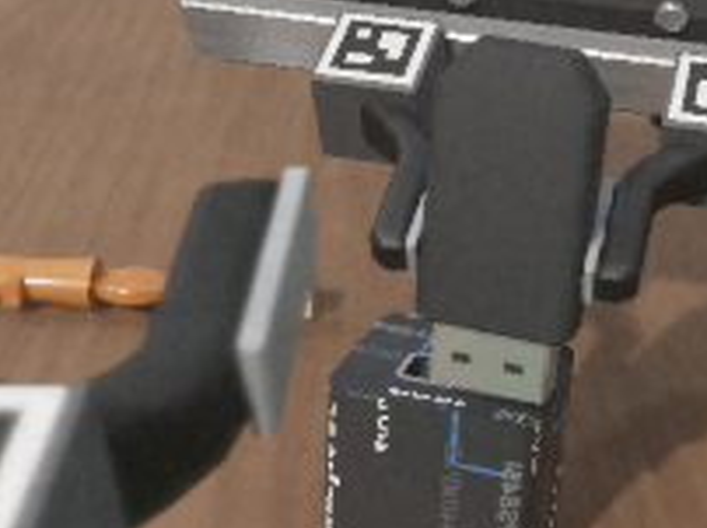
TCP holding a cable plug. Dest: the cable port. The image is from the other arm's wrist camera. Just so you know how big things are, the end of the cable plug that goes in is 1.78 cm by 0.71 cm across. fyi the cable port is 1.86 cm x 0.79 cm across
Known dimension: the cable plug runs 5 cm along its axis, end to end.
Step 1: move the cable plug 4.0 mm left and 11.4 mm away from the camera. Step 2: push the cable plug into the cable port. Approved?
No. Swing the cable plug's back end 3° towards the camera, pivoting on its tip. Then make that move, and slide it straight in.
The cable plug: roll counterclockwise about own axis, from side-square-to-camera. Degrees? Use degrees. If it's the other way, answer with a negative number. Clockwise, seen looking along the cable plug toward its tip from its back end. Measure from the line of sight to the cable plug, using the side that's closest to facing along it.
-14
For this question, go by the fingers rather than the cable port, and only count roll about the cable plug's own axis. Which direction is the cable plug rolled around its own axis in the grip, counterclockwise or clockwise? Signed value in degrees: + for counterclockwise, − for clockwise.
-5
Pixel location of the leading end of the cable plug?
[491, 384]
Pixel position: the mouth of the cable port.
[465, 375]
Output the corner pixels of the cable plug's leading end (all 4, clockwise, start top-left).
[441, 363], [555, 387], [543, 406], [425, 380]
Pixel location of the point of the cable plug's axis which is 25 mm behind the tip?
[509, 223]
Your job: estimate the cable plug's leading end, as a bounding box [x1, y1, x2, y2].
[425, 363, 555, 406]
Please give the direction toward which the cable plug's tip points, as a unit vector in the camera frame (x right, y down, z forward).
[-0.11, 0.94, 0.33]
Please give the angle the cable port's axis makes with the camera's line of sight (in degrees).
63
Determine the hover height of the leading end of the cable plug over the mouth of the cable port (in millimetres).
4.8
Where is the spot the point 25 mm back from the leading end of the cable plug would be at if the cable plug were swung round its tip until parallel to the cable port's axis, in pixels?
[504, 225]
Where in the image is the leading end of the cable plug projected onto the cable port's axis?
[467, 347]
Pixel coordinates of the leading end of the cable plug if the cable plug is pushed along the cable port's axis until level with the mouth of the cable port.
[488, 412]
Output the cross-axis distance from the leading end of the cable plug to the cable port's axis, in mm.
12.1
